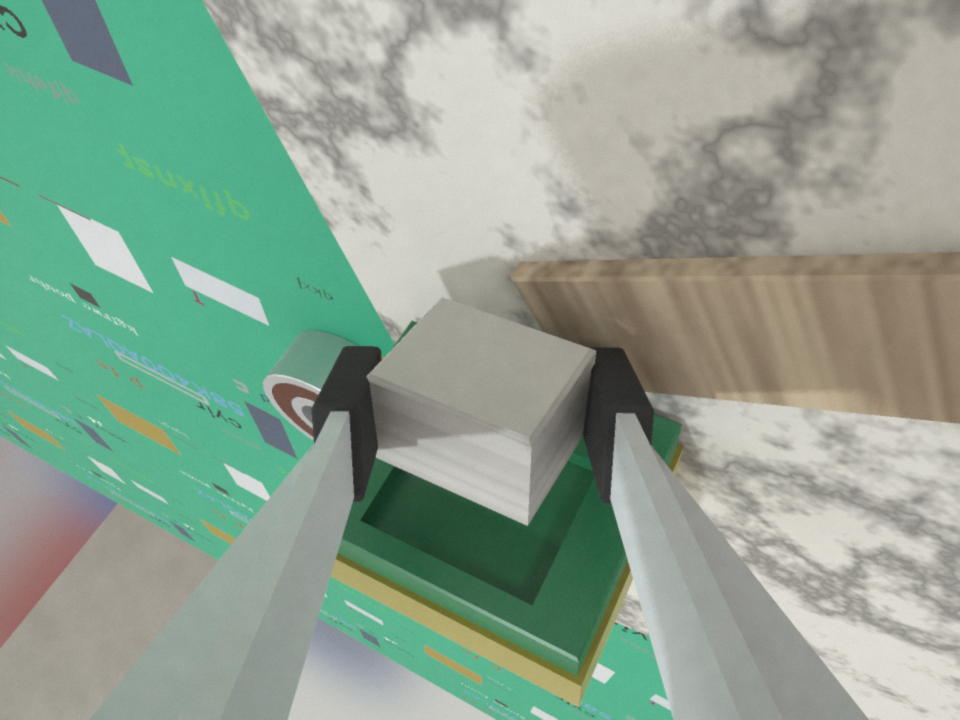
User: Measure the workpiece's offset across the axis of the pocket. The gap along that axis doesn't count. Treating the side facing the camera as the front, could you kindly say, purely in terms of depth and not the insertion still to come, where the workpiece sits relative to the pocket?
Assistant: Behind it
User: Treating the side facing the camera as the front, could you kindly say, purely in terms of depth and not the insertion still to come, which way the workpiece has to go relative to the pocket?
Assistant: Toward the front
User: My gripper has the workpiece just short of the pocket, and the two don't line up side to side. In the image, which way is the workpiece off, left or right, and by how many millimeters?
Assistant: Right, 2 mm
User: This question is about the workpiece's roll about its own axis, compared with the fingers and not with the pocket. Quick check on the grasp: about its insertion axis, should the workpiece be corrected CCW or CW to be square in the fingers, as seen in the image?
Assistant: CCW
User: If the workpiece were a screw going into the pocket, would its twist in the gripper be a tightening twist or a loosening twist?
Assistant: It would be a tightening twist of 28.9 degrees.
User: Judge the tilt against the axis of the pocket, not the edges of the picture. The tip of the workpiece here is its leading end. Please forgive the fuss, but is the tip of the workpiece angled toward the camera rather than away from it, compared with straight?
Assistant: Yes
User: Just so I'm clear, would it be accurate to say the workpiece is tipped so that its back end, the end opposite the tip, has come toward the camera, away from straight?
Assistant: No
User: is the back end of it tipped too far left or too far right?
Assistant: right
